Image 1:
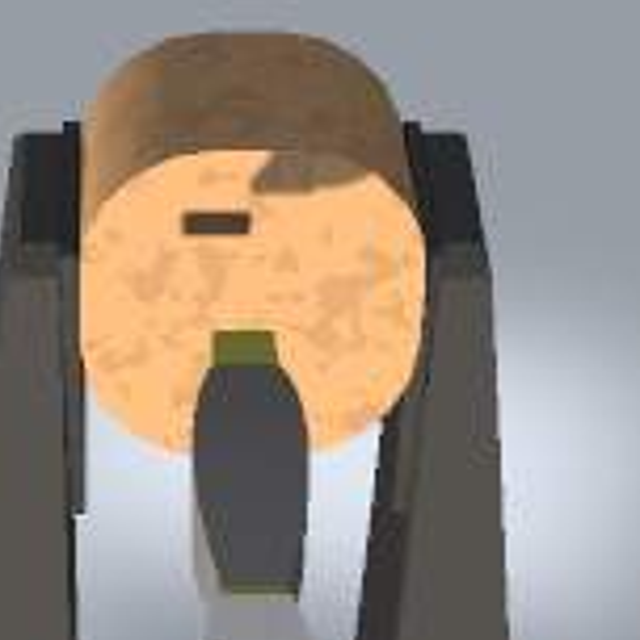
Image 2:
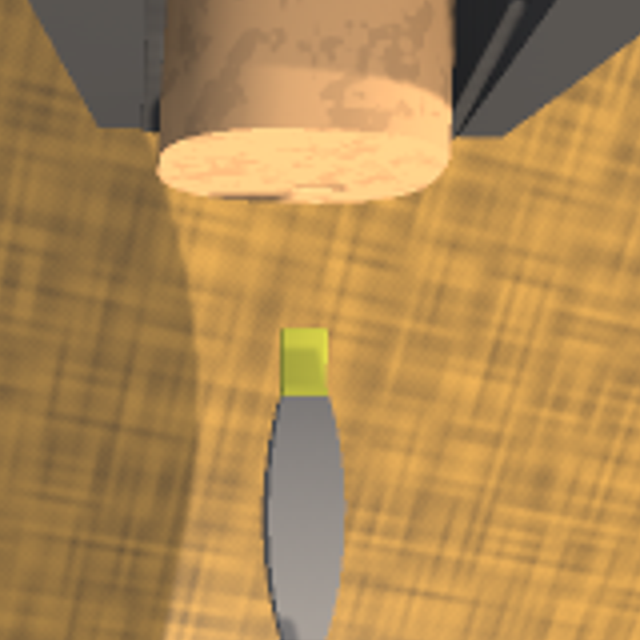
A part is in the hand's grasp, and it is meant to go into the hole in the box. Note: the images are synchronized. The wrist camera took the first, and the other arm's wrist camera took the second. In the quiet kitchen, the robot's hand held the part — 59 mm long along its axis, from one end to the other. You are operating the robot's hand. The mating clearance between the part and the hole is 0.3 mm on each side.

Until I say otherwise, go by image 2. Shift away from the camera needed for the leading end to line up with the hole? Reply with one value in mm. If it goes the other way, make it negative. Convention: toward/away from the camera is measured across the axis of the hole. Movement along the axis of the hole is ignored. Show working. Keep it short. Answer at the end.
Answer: Image 2: leading end at [303, 329], hole at [320, 189]
Image 1: leading end at [243, 338], hole at [217, 224]
Let g be the gap along the axis, d the offset away from image 2's camera, and s the offset to the right in image 2
s ≈ -1.1 mm
In image 2 it looks 11.0 mm out along the axis: 0.97 g + 0.23 d = 11.0
In image 1 it looks 6.6 mm out along the axis: 0.49 g - 0.87 d + 0.03 s = 6.6
Solving: g = 11.6 mm, d = -1.1 mm
Answer: +1.1
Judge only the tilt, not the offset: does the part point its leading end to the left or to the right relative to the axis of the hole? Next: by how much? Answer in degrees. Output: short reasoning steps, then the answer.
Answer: Leading end at [303, 329]
20 mm back along its center line: [302, 573]
If it were straight, that would be at [297, 573]
The difference has a component of 5.2 px to the right
At about 12.02 px/mm, that's 5.2 / 12.02 = 0.4 mm
Its tail end leans asin(0.4 / 20) = 1° that way, so its leading end points to the left
Answer: Left, 1°
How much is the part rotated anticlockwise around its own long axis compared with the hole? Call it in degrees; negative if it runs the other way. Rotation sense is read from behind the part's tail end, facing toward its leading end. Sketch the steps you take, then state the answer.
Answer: Across its leading end, its midline runs from [280, 329] to [326, 329]
Matched to the hole, that would run from [280, 329] to [326, 329]
So it's rolled about 0°
Answer: 0
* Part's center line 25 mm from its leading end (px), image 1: [253, 600]
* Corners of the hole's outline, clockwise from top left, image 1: [182, 213], [252, 213], [251, 236], [182, 236]
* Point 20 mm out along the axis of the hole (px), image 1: [228, 402]
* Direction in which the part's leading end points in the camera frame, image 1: [0.01, -0.68, 0.73]
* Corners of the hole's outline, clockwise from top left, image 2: [295, 186], [348, 187], [345, 192], [293, 190]
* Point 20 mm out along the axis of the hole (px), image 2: [313, 434]
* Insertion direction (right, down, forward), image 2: [0.02, -1.00, -0.09]
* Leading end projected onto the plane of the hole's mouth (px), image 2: [307, 185]
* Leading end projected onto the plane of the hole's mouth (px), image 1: [235, 239]
